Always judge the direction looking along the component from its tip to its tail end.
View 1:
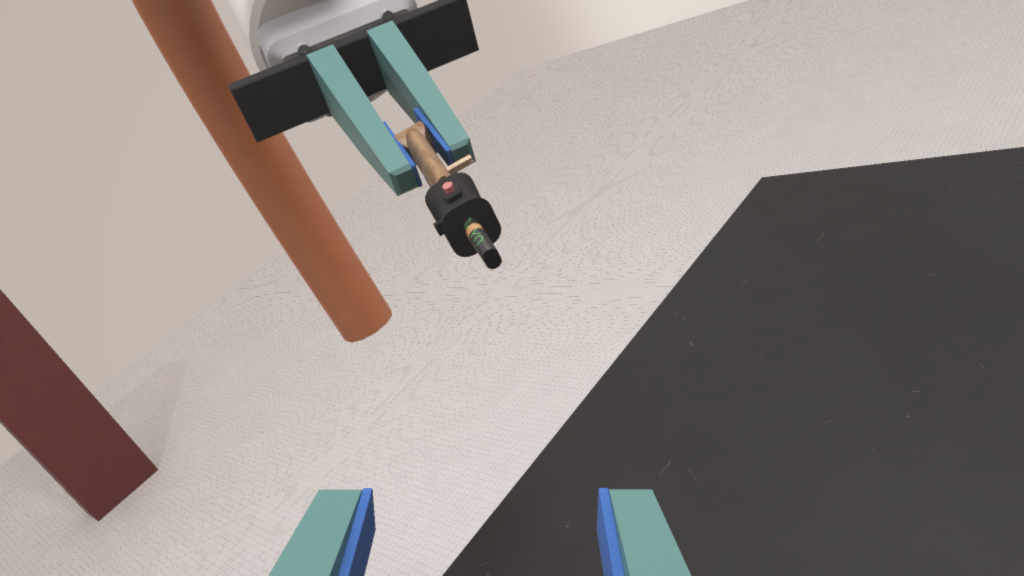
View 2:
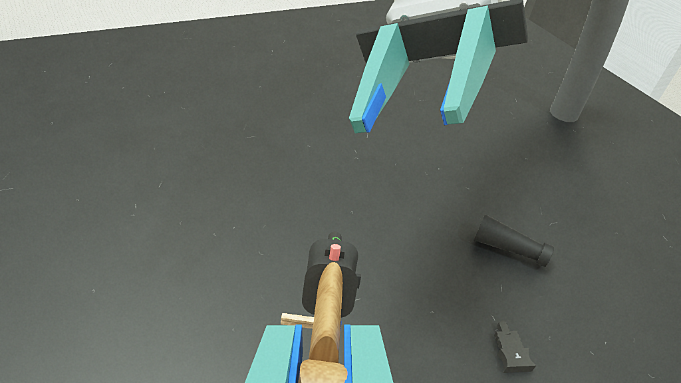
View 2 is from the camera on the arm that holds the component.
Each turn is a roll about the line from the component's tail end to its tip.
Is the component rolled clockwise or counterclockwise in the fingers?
counterclockwise
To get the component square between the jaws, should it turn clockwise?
yes
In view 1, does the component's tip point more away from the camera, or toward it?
toward
